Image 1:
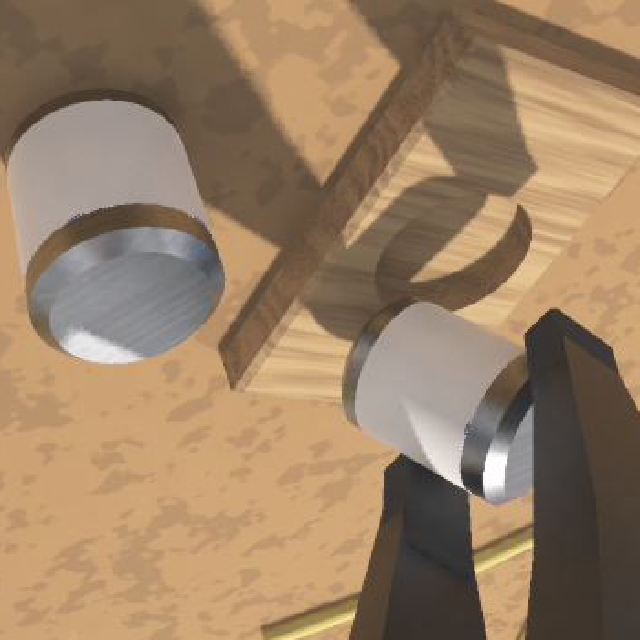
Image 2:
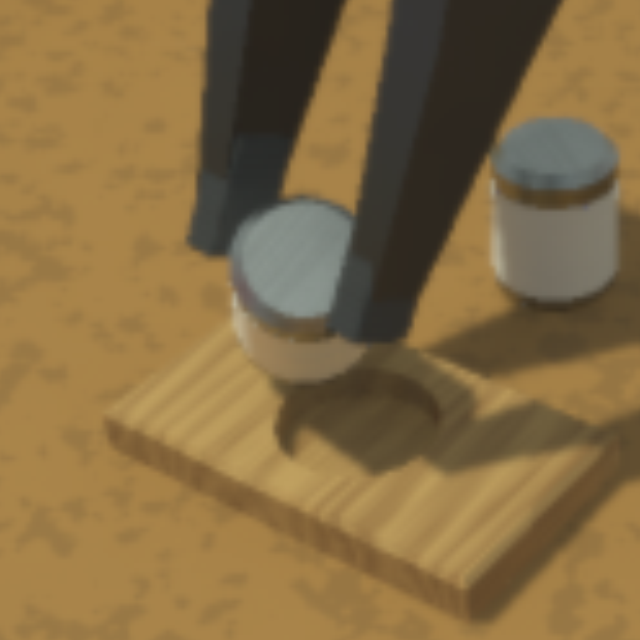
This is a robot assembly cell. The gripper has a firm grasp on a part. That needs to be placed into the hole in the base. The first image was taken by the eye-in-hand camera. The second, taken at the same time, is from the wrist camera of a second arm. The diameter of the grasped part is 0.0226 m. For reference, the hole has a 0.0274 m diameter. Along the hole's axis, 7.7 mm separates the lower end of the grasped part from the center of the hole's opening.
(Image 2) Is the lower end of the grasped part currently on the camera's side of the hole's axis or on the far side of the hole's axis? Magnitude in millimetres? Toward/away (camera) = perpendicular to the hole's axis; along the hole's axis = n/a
17.0 mm to the far side

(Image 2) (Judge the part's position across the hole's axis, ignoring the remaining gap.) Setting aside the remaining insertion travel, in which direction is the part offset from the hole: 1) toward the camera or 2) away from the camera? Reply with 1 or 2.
2

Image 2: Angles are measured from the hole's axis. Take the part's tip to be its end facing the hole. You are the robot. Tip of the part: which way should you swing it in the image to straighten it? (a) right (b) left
a

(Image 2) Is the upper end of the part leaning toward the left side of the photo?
No

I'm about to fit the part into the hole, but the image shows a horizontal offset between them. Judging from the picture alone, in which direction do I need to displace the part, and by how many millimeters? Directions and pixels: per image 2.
Right, 6.8 mm.

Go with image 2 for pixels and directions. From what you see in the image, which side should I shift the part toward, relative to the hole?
The right

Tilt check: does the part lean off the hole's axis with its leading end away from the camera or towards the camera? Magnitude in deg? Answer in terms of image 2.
33° away

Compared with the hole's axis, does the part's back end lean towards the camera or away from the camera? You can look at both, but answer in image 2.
Towards

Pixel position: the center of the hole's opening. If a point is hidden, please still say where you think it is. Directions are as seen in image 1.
(454, 257)

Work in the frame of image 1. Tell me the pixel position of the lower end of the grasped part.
(379, 357)

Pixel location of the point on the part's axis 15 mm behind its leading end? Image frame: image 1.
(456, 396)

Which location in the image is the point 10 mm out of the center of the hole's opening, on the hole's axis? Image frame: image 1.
(479, 302)

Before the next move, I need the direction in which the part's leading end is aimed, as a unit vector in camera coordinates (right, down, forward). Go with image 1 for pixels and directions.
[-0.79, -0.33, 0.52]

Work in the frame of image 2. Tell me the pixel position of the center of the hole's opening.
(358, 421)

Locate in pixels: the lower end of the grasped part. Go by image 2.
(304, 325)

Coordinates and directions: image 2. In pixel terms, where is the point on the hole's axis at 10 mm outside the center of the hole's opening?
(353, 374)

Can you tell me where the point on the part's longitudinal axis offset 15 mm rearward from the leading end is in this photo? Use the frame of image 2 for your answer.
(304, 294)

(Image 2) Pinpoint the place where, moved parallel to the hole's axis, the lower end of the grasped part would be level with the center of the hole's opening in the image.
(309, 361)

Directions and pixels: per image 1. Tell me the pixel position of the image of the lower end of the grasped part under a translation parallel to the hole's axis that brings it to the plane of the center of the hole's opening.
(364, 321)
